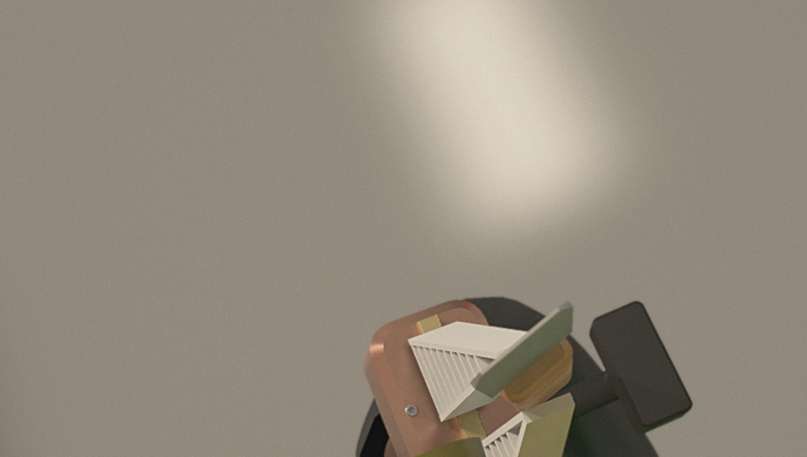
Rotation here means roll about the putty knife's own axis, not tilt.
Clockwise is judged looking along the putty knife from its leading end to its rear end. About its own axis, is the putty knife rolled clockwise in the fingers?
No

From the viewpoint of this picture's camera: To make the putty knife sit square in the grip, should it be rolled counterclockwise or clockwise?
Clockwise
